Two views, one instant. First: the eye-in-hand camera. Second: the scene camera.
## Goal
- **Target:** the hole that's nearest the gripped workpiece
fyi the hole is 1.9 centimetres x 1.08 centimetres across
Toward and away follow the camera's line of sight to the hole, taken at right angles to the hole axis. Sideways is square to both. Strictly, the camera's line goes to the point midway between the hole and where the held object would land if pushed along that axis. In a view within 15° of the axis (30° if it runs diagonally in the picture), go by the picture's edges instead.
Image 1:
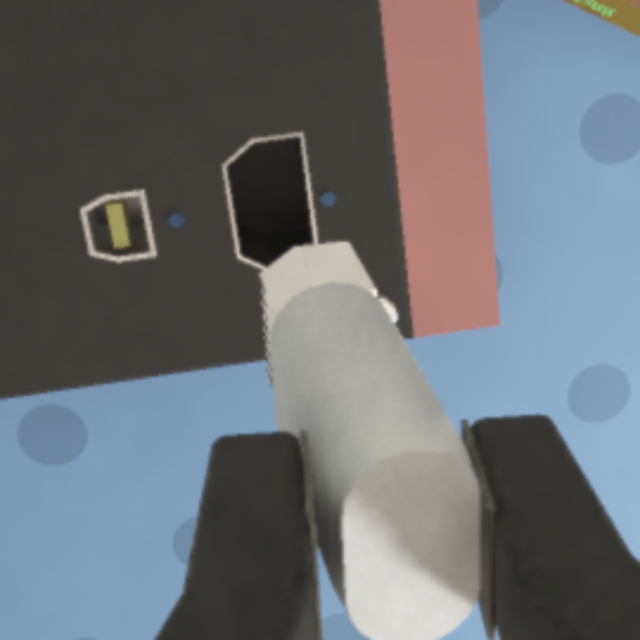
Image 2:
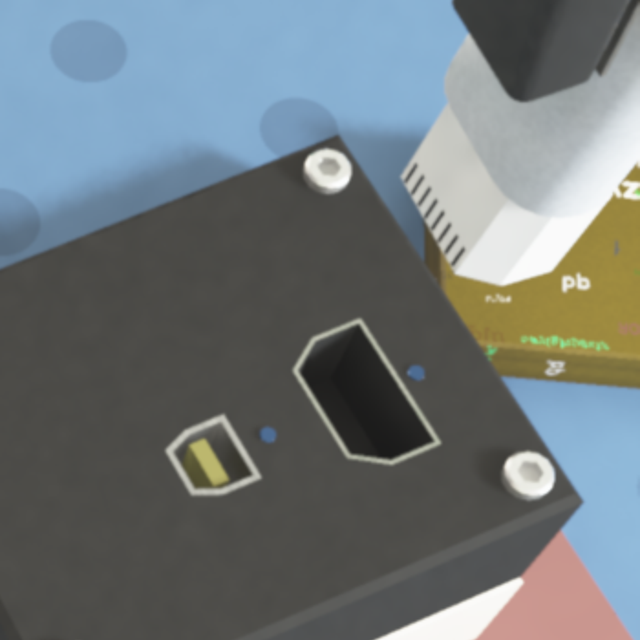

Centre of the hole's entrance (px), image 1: (271, 206)
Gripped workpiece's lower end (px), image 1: (307, 319)
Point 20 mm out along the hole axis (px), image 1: (281, 256)
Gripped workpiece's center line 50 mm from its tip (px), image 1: (408, 541)
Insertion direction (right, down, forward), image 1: [-0.16, -0.49, 0.86]
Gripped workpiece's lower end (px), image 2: (468, 214)
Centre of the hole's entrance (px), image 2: (360, 397)
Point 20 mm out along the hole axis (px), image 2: (403, 318)
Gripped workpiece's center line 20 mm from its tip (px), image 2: (546, 103)
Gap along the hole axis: 41.9 mm
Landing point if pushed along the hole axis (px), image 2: (369, 393)
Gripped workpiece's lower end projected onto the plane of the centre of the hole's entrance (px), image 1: (280, 205)
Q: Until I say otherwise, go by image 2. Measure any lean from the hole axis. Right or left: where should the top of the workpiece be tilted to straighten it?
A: left
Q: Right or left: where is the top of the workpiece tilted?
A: right
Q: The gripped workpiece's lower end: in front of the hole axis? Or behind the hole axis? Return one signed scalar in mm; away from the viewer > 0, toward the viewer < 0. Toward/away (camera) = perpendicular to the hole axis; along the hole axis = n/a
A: 1.1
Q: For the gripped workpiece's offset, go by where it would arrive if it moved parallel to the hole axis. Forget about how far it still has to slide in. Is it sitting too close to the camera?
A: No
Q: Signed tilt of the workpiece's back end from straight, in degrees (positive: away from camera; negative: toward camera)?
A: +3°
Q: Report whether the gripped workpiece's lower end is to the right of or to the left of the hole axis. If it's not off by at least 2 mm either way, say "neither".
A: neither
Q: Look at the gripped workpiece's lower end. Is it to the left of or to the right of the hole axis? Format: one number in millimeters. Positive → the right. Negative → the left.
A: 0.8
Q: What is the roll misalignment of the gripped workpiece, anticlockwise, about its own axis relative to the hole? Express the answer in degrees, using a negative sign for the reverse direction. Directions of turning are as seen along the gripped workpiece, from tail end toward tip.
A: -4
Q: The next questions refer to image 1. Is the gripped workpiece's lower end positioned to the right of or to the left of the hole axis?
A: Right
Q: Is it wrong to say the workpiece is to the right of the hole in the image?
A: No
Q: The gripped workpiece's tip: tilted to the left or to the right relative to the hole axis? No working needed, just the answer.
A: Left
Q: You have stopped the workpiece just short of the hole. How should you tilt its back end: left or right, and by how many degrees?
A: Left, 5°
